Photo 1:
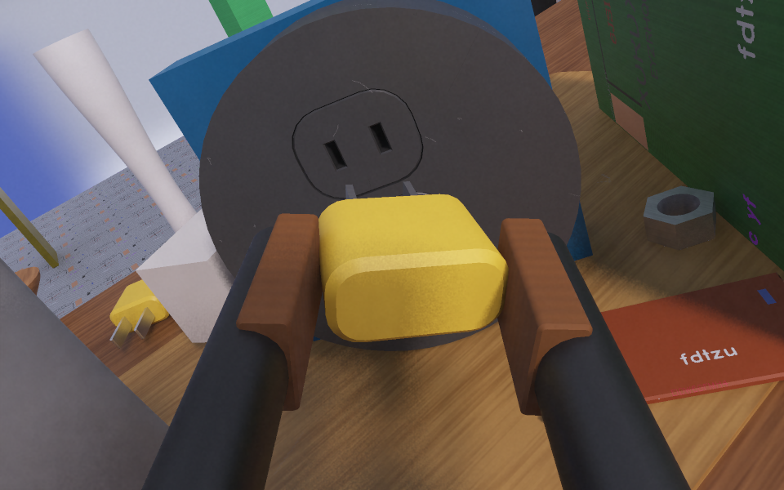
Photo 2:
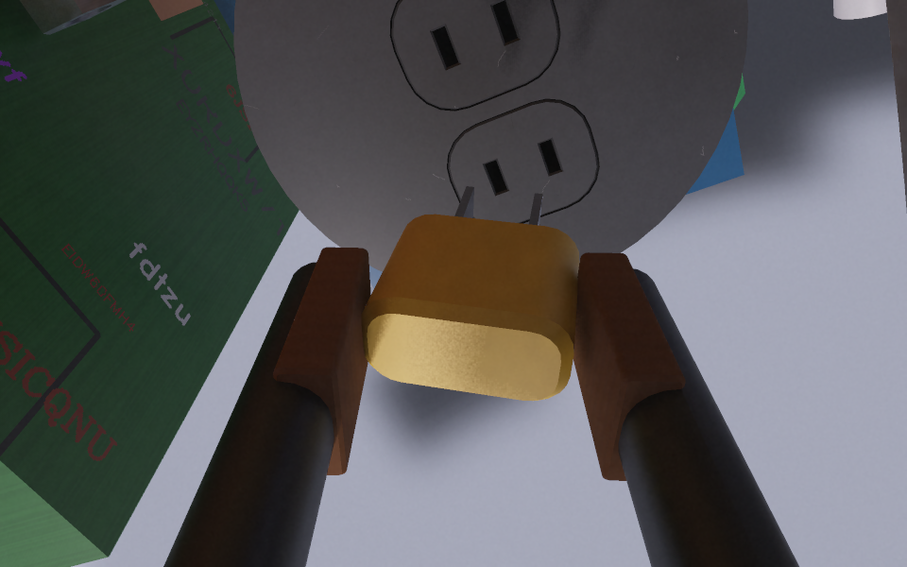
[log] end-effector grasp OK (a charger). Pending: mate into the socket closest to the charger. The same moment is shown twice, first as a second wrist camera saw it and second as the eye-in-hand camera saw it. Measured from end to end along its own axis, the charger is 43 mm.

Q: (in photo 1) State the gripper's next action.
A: Swing the charger's tail end 10° left and 6° away from the camera, pivoting on its leading end. Roll it 23° counterclockwise, as seen from its tail end. Shift the charger 6 mm left and 1 mm towards the camera. Then slide it straight in.

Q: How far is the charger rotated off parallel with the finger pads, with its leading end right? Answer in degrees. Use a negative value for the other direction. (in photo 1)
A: -11
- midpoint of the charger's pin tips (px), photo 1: x=377, y=195
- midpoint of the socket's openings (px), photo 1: x=357, y=147
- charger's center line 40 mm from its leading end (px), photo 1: x=417, y=291
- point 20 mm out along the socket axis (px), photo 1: x=352, y=180
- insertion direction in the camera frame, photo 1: [0.01, -0.53, 0.85]
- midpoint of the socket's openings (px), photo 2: x=523, y=167
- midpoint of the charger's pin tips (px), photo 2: x=503, y=204
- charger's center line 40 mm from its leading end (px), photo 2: x=465, y=343
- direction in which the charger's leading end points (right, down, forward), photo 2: [0.19, -0.58, 0.79]
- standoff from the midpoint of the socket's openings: 24 mm
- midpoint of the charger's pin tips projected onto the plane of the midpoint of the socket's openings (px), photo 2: x=497, y=159
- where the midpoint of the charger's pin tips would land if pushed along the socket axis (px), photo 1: x=380, y=154

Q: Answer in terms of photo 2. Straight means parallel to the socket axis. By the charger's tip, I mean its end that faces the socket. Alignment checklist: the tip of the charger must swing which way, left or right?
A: left

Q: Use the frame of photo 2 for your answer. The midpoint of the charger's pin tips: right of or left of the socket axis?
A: left

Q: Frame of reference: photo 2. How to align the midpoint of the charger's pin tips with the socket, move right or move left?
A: right
